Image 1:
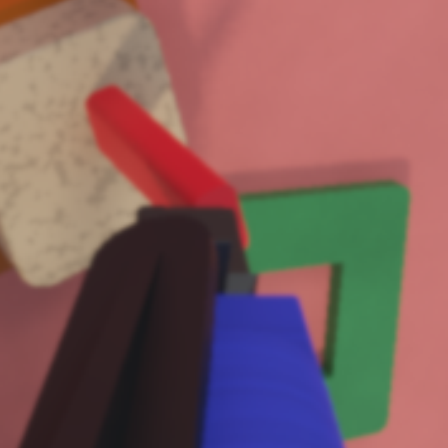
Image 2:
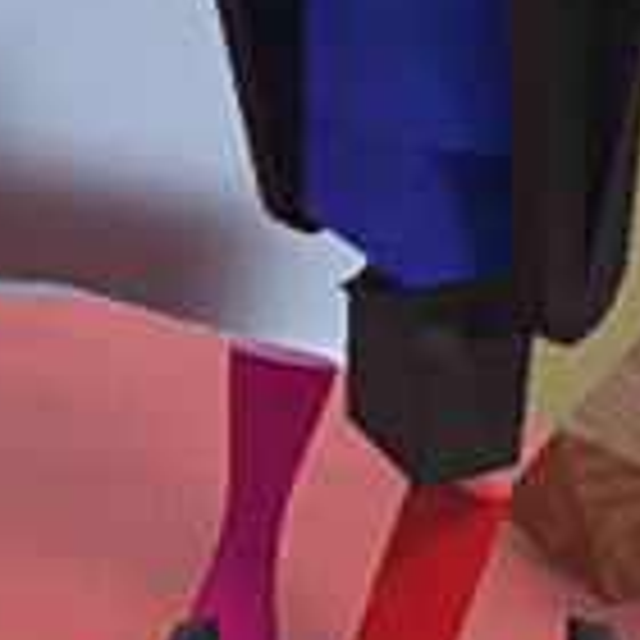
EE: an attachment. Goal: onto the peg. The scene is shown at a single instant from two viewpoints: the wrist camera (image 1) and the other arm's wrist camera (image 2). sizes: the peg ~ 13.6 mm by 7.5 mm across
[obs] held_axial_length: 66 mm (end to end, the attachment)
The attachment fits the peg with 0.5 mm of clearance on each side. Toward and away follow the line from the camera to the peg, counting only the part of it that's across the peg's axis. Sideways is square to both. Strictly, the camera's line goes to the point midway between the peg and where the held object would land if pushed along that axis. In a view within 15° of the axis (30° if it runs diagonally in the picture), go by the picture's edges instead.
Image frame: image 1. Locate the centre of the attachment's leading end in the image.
(179, 265)

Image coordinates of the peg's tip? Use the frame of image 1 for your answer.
(221, 225)

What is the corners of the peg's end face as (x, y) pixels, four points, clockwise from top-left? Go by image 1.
(190, 201), (233, 179), (251, 248), (210, 270)

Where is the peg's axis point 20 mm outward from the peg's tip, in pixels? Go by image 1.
(284, 285)

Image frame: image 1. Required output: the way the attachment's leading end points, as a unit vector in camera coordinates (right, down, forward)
[-0.24, -0.38, 0.89]

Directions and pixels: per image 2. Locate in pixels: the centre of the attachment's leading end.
(429, 440)

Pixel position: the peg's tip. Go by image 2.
(463, 476)

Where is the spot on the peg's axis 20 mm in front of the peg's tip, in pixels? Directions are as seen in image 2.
(513, 336)

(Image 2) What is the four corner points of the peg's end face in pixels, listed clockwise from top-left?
(409, 456), (440, 454), (518, 496), (488, 500)

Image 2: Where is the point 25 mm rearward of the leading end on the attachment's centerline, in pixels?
(441, 253)

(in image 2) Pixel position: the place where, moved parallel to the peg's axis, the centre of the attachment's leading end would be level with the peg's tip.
(416, 478)

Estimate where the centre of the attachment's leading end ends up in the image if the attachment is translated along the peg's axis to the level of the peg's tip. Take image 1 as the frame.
(164, 249)

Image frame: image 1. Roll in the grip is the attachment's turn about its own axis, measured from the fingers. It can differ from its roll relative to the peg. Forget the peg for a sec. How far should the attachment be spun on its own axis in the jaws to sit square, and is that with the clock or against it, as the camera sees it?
19 degrees against the clock

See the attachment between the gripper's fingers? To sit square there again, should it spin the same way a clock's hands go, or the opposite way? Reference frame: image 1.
It should spin the opposite way to a clock's hands, by 19°.

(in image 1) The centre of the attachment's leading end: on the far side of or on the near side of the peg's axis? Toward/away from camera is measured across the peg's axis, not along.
near side

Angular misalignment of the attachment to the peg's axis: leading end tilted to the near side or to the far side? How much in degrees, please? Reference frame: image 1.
11 degrees to the far side

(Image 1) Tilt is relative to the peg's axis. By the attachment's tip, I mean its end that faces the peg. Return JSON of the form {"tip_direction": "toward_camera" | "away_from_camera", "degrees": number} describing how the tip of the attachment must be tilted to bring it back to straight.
{"tip_direction": "toward_camera", "degrees": 11}

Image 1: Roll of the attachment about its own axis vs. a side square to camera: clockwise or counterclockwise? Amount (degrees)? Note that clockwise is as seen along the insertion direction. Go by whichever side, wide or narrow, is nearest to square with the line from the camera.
13 degrees clockwise

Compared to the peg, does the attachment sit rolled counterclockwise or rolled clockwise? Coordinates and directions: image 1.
clockwise

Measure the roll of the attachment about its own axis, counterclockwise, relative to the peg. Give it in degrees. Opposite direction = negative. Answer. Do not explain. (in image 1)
-20

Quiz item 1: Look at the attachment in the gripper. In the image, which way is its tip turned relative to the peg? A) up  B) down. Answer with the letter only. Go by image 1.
A

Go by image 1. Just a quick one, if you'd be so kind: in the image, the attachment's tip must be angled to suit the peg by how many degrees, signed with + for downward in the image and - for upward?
+17°
